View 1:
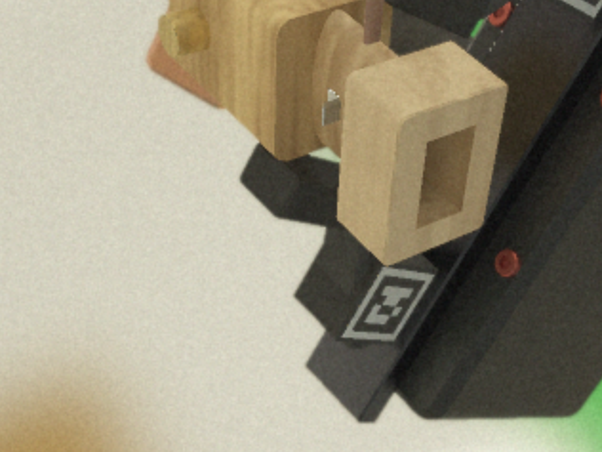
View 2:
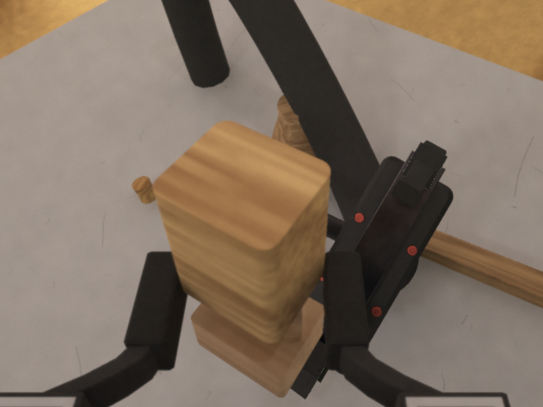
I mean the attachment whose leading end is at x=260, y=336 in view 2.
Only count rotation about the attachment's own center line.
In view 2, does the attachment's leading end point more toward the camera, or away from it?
Away
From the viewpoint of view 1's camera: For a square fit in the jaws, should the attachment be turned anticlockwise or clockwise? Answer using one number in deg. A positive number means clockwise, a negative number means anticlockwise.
31
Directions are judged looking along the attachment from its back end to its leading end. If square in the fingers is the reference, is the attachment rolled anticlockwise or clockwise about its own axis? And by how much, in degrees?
31 degrees clockwise
